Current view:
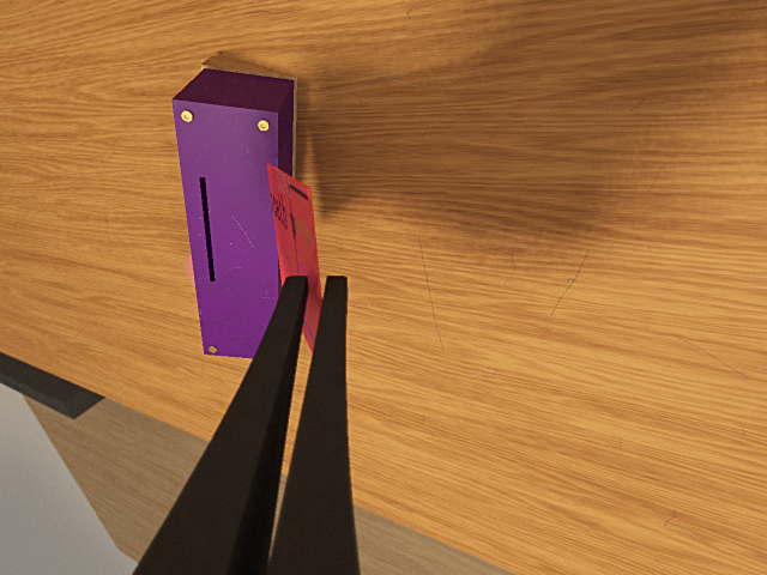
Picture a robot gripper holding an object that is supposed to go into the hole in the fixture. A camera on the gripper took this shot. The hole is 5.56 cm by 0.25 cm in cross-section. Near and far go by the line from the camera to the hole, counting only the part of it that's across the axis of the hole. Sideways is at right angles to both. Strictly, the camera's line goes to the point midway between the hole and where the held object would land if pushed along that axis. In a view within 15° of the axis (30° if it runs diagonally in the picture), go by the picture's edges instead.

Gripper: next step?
Tilt the object's tail end 8° left and 26° to the far side, pivoting on its tip. Turn it 7° clockwise, as seen from its tail end. Shift the object 26 mm left and 28 mm to the far side. Then push it straight in.
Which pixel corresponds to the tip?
(276, 230)
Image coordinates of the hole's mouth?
(207, 233)
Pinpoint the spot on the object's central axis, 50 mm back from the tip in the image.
(296, 259)
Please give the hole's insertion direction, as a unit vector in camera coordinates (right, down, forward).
[0.00, -0.61, 0.79]
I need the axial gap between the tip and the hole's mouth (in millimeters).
19 mm
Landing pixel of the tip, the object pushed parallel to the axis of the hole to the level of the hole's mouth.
(283, 208)
